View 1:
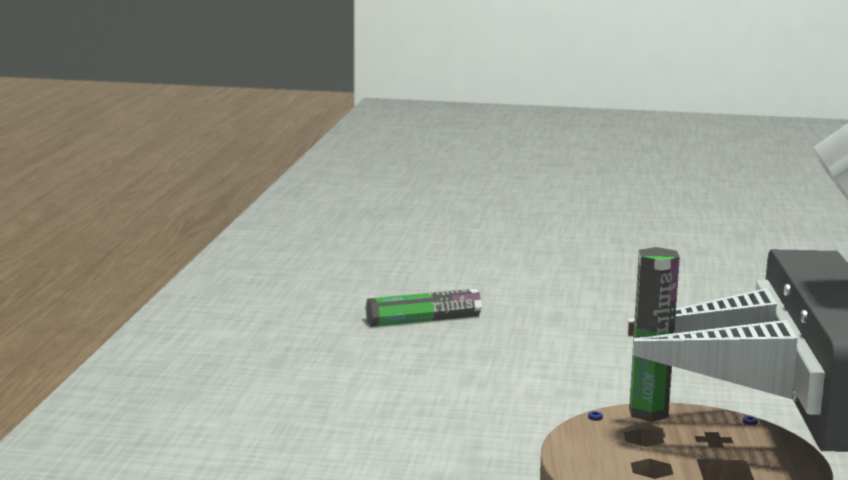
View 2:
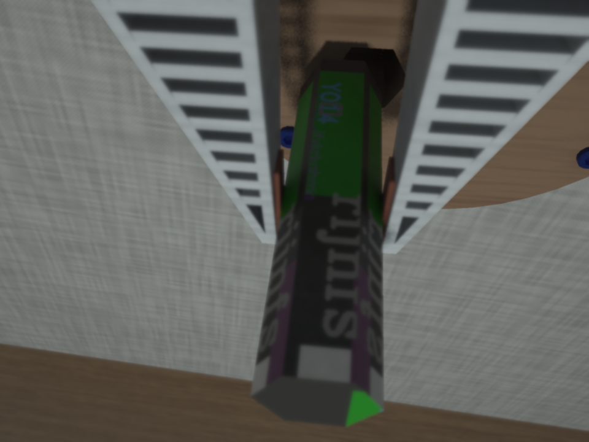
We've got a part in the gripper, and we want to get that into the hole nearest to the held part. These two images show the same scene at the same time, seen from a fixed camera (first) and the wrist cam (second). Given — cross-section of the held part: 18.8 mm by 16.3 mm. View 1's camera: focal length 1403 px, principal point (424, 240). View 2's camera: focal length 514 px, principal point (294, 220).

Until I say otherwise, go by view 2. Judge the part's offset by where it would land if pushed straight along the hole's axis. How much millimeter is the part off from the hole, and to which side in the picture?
6.5 mm to the left

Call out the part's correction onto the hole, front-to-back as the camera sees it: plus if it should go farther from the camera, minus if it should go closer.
+2.6 mm
